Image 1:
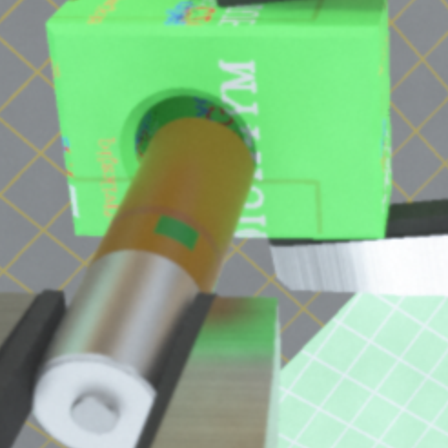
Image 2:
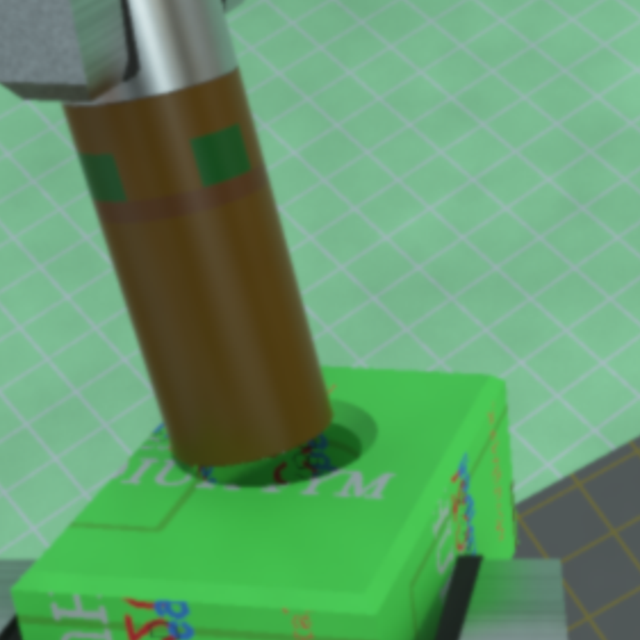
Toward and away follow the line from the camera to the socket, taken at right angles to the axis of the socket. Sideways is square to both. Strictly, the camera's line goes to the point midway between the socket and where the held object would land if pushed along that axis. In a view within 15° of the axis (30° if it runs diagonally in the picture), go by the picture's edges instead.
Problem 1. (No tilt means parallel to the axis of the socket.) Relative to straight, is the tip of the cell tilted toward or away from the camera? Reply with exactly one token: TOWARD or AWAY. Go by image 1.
TOWARD

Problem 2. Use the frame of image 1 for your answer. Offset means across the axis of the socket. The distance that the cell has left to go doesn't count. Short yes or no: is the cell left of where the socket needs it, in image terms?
No

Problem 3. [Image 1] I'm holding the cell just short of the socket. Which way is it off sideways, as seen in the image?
Right.

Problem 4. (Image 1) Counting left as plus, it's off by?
-2 mm
